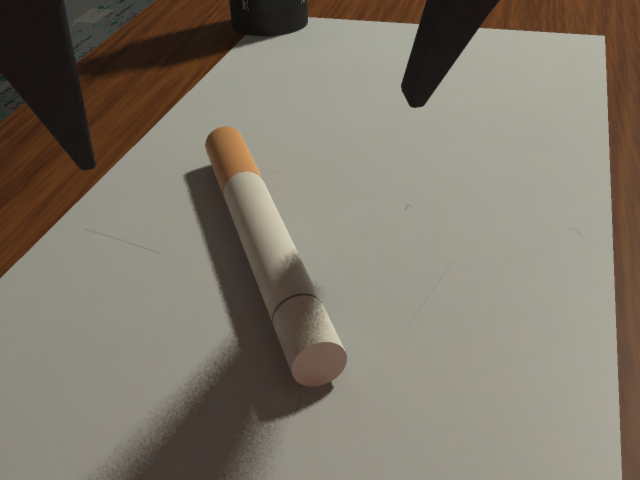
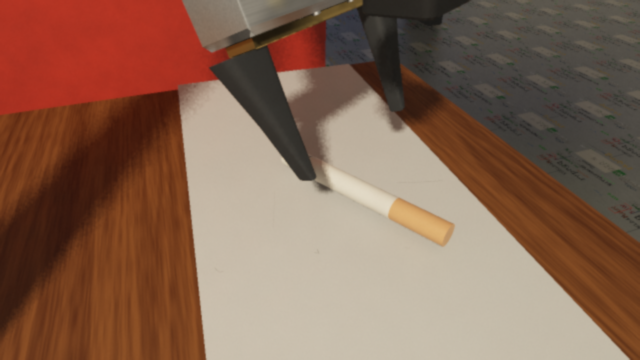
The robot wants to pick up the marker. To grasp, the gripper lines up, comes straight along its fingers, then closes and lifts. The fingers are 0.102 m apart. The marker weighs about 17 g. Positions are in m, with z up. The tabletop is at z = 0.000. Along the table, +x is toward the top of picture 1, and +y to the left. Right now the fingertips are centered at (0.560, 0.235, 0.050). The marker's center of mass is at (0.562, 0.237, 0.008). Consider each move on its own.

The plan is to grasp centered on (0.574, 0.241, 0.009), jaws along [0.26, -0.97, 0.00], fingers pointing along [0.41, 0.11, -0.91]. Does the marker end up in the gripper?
Yes.

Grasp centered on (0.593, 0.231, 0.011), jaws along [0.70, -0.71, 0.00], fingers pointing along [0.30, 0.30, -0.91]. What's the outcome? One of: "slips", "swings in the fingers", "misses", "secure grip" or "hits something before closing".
slips

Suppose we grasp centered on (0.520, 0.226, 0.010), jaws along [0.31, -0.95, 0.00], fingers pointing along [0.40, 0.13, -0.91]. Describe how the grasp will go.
It's held firmly, and lifts cleanly.
